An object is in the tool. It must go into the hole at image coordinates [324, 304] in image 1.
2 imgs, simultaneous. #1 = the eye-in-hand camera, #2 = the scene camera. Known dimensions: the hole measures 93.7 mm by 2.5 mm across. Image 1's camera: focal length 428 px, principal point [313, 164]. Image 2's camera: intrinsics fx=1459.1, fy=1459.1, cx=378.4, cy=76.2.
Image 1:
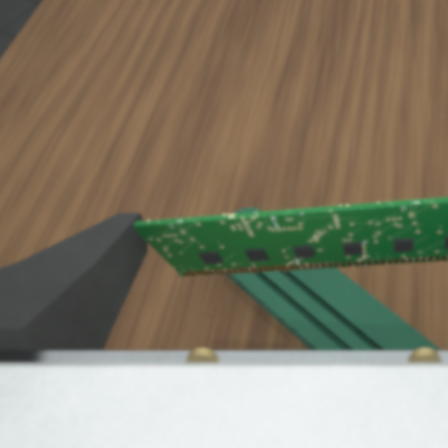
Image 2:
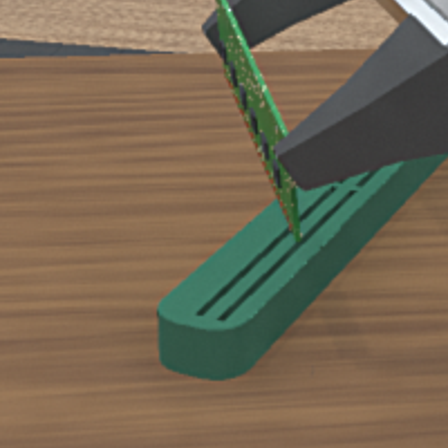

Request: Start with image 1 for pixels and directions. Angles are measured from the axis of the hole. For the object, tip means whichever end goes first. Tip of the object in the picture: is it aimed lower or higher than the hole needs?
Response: lower
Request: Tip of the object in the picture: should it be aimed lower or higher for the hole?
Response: higher
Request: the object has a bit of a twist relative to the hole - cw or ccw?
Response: ccw
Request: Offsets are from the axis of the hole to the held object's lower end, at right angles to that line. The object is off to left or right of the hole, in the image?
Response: Left
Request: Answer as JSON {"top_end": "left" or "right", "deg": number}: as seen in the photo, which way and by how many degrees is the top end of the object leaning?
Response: {"top_end": "left", "deg": 9}
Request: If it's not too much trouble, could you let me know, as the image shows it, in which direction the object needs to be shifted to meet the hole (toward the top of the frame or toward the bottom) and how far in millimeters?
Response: Toward the bottom of the frame, 4.2 mm
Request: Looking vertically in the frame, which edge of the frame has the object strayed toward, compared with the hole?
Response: The top edge
